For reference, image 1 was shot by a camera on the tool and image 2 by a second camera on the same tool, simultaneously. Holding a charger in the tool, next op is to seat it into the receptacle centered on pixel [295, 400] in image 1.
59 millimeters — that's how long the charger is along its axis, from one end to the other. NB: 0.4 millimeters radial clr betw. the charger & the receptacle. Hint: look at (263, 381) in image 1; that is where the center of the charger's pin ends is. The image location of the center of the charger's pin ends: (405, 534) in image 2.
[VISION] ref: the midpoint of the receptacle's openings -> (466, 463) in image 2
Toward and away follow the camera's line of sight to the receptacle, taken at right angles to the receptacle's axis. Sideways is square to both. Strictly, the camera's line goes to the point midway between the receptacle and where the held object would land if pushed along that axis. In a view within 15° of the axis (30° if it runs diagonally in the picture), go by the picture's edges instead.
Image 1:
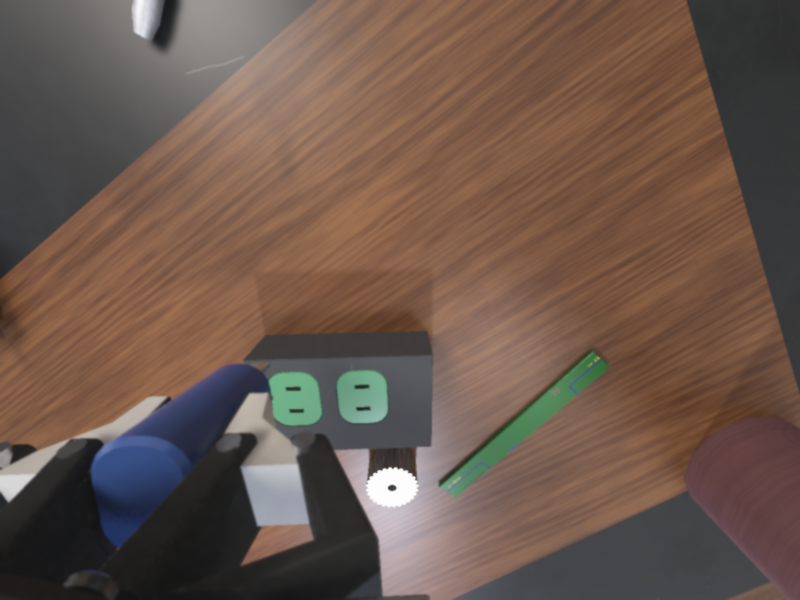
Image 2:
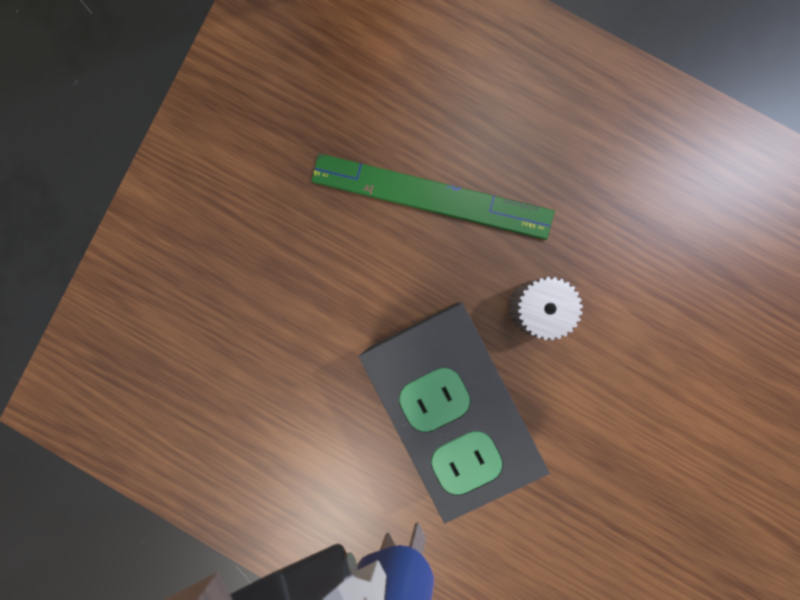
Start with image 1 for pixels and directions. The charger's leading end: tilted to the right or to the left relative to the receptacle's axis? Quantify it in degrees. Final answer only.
right, 5°
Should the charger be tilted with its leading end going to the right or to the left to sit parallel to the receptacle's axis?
left
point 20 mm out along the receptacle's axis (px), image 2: (473, 488)
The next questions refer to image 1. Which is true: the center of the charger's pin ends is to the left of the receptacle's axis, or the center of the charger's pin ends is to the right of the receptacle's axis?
left
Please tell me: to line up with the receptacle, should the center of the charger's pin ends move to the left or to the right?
right
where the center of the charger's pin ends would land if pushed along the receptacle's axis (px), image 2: (409, 489)
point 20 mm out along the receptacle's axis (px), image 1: (281, 428)
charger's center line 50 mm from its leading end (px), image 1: (174, 470)
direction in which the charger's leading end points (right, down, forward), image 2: [0.20, -0.09, 0.97]
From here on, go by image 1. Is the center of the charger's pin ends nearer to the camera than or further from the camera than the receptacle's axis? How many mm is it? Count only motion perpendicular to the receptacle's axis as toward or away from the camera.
nearer, 25 mm
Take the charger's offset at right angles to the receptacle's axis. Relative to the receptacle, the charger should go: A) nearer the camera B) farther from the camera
B
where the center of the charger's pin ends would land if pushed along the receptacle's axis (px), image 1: (288, 345)
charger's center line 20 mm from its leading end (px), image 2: (392, 582)
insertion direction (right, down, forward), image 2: [0.04, -0.02, 1.00]
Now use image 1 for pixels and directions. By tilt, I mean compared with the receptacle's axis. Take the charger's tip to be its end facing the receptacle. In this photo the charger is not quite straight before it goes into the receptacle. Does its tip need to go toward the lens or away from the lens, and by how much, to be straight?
Toward the lens, 9°
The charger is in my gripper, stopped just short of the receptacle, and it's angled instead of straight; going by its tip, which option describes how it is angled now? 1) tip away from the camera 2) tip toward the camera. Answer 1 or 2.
1
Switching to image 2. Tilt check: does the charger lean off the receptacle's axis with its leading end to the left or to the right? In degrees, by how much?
right, 10°
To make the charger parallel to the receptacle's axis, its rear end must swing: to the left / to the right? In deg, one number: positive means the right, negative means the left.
10
